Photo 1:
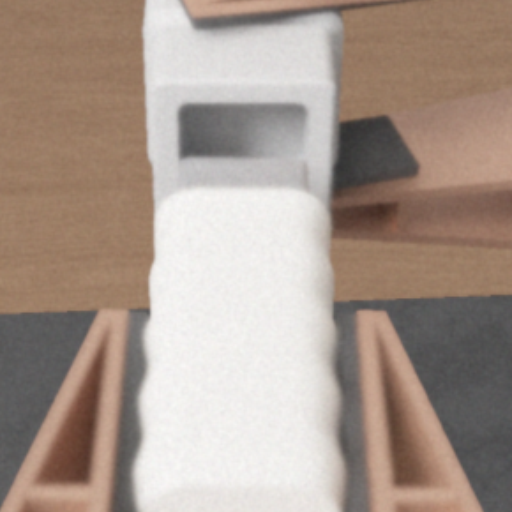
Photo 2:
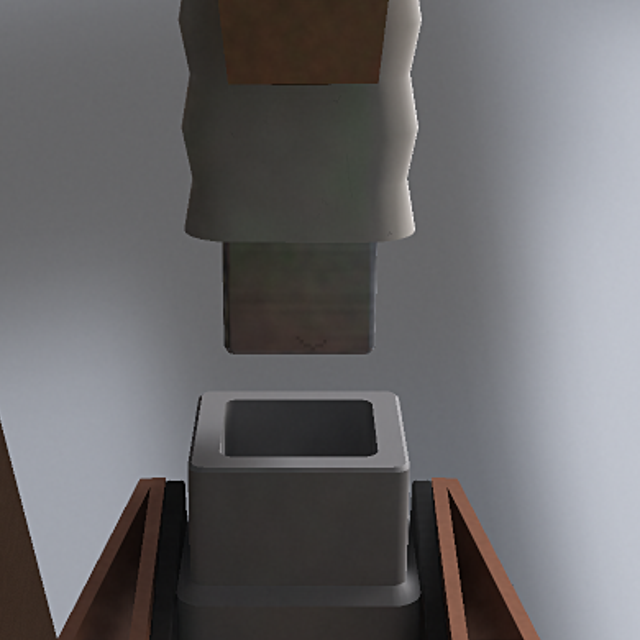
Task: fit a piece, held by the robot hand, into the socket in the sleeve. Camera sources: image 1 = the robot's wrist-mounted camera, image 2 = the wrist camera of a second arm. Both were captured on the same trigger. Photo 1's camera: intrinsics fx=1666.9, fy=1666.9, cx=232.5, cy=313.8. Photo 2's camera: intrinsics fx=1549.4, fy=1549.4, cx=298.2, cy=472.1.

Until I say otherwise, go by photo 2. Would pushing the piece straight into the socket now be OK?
Yes. It's lined up and straight, so push it straight in.
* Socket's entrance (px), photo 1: (243, 157)
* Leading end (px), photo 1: (243, 207)
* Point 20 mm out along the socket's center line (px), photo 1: (242, 259)
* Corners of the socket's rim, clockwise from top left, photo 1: (176, 102), (310, 102), (306, 211), (179, 210)
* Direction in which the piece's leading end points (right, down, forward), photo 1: [0.01, -0.64, 0.77]
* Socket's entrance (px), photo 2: (298, 426)
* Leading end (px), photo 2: (299, 331)
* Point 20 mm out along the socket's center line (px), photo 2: (298, 237)
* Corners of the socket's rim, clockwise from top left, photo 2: (225, 399), (371, 399), (378, 456), (218, 456)
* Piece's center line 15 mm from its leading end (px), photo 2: (299, 183)
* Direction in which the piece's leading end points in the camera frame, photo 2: [0.00, 0.92, 0.40]
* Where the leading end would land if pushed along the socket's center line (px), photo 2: (299, 427)
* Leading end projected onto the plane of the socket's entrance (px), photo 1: (243, 157)
